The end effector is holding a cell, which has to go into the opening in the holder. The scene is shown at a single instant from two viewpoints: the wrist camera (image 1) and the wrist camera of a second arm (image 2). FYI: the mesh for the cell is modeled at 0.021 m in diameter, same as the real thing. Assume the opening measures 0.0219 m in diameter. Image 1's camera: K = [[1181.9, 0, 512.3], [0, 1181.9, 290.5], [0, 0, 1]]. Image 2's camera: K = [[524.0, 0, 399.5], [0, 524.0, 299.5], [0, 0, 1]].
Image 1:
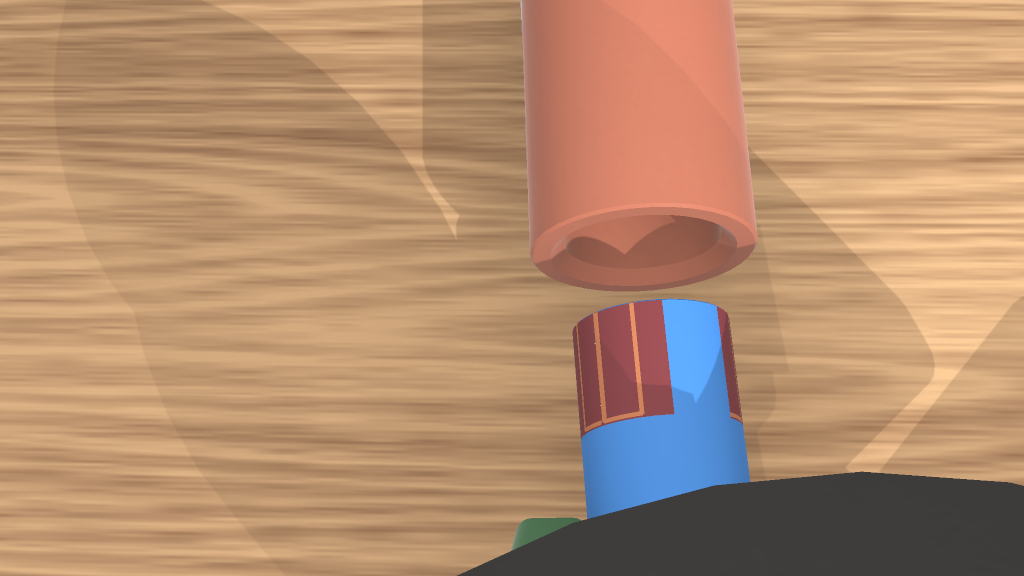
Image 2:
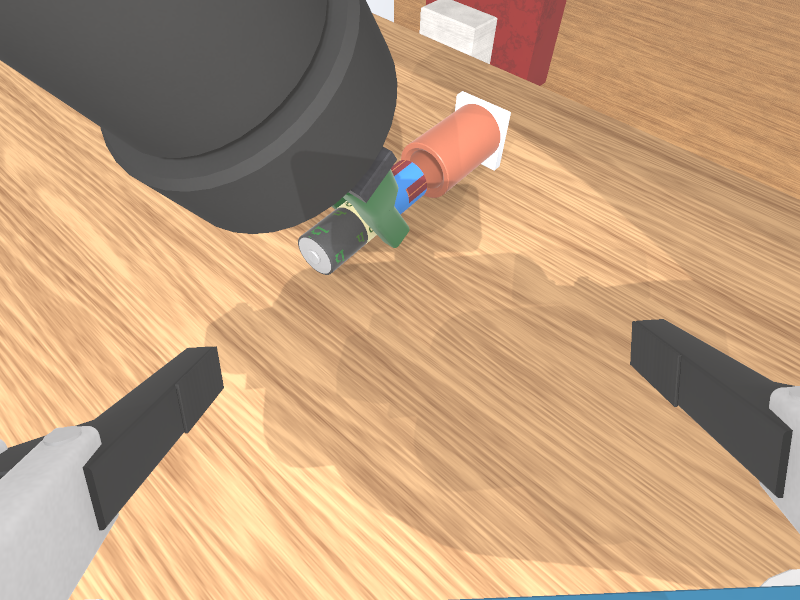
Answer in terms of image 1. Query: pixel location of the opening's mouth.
[643, 252]
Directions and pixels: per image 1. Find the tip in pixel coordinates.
[650, 324]
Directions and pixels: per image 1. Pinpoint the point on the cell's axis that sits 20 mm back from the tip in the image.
[665, 470]
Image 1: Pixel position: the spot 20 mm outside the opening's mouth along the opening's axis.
[653, 391]
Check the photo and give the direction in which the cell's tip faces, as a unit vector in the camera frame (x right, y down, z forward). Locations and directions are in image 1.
[-0.06, -0.93, 0.35]
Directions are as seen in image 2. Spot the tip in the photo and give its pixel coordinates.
[410, 178]
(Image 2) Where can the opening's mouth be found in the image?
[423, 171]
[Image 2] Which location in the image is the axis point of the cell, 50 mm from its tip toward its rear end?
[345, 231]
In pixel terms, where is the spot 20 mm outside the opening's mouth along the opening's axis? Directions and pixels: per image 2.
[399, 190]
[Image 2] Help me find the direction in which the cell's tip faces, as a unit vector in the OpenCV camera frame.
[0.61, -0.60, 0.51]
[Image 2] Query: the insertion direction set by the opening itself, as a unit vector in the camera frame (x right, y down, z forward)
[0.64, -0.59, 0.50]
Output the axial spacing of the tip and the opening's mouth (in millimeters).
11 mm
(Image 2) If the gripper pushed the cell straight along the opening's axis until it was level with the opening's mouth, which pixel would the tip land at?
[424, 168]
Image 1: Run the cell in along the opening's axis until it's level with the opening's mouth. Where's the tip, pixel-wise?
[644, 247]
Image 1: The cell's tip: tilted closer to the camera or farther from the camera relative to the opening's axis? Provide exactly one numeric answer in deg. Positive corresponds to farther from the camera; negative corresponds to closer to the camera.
0.0
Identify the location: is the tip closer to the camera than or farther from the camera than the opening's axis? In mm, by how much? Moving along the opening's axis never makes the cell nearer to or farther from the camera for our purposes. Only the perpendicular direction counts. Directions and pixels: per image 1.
Closer, 2 mm
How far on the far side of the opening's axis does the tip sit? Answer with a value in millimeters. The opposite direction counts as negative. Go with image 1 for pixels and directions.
-2
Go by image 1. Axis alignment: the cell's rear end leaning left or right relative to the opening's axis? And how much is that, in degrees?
Right, 1.7°
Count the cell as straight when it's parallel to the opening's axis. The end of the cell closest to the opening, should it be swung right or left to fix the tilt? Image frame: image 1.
It should be swung right.
